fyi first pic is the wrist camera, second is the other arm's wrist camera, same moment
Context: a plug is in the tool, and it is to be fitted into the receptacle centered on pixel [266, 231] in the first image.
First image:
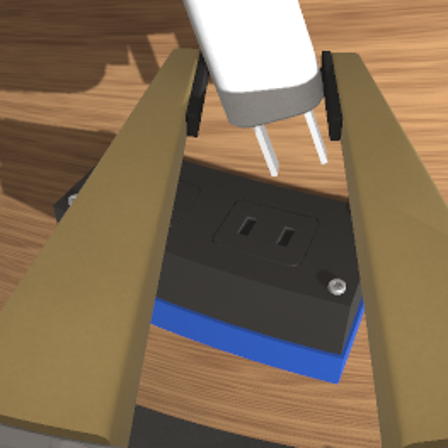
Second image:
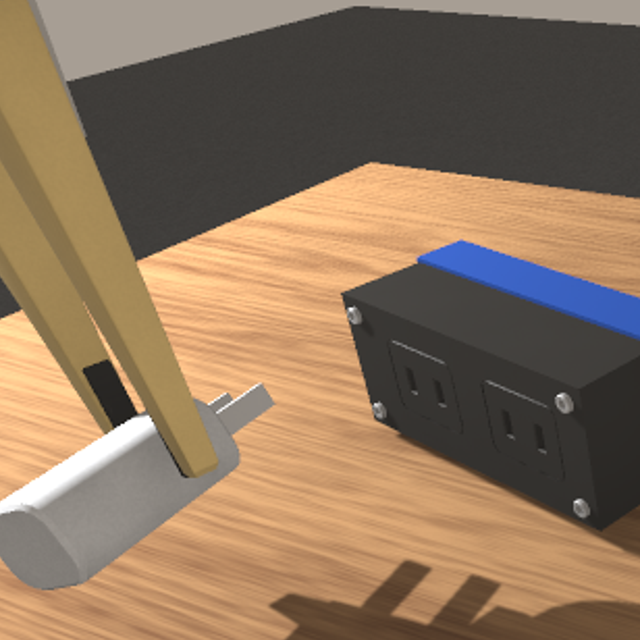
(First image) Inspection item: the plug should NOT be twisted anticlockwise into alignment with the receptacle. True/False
True
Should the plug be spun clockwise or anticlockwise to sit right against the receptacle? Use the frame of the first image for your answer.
clockwise
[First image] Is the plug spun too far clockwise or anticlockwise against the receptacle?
anticlockwise
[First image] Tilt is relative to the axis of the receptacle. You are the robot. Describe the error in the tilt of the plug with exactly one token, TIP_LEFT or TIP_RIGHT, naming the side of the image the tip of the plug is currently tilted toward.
TIP_RIGHT
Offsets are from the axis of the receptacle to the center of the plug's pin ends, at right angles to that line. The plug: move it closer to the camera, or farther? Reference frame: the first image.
Farther
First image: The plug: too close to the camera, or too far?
Too close
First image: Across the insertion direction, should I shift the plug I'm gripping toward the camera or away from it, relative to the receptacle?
I should shift it away from the camera.
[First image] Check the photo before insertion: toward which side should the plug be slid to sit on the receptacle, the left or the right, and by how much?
The left, 8.3 mm
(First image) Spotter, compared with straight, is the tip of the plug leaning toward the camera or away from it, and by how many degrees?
Toward the camera, 6°
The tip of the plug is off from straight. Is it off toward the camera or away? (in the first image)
toward
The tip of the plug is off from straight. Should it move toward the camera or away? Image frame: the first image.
away
